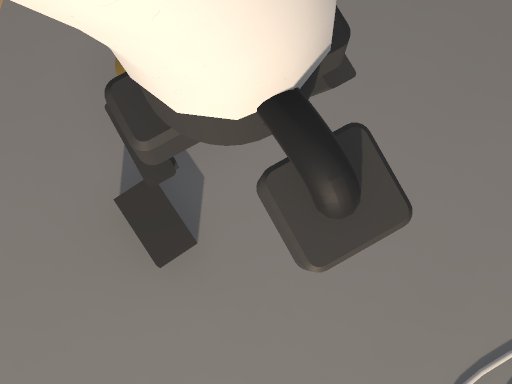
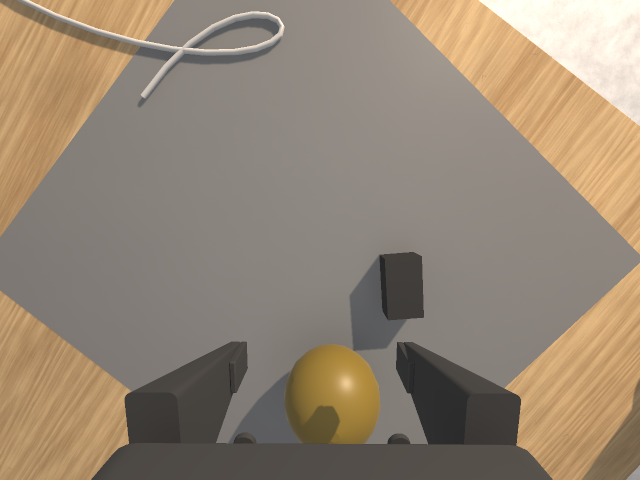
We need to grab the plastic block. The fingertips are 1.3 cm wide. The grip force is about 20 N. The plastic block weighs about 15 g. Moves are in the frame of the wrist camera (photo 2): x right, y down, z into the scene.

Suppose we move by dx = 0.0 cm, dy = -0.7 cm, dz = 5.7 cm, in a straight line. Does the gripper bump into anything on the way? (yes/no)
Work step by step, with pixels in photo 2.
Path of the gripper's tip: (321, 354) to (321, 304)
Height above the table: 8.0 cm to 2.2 cm
Nothing is in the way.
Answer: no

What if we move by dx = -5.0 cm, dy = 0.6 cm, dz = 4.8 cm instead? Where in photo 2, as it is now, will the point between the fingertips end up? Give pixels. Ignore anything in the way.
(239, 330)

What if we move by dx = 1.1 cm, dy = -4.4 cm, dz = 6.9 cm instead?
(337, 247)

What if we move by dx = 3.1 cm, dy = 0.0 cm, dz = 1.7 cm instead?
(382, 339)

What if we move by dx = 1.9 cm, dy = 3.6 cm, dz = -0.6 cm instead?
(369, 449)
